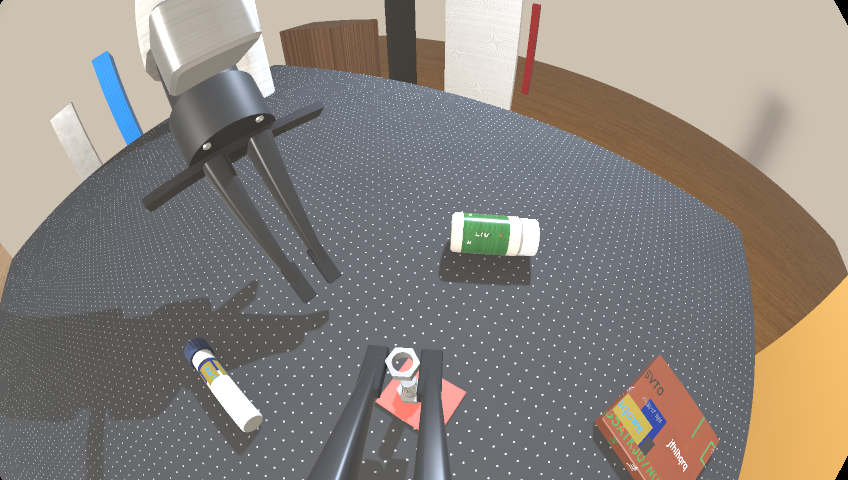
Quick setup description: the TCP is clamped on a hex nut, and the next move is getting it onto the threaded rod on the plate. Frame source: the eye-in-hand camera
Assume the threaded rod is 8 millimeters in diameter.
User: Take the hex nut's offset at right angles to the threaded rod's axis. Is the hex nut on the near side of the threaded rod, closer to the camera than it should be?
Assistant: No
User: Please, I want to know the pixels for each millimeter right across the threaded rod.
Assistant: 2.2
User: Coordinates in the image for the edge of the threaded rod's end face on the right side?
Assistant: [416, 377]
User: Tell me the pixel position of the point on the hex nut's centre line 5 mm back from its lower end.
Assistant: [402, 363]
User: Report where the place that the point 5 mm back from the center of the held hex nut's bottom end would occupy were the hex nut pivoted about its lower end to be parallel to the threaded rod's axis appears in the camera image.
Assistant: [403, 363]
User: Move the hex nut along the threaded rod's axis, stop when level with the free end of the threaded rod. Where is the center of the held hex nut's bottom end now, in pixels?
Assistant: [405, 373]
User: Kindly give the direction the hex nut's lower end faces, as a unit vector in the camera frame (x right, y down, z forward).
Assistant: [0.06, 0.66, 0.75]
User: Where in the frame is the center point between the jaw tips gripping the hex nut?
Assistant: [405, 352]
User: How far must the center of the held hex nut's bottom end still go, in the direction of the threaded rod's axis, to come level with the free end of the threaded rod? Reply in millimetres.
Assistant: 11.4 mm
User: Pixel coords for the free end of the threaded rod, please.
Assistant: [408, 379]
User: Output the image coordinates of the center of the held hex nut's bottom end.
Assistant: [404, 366]
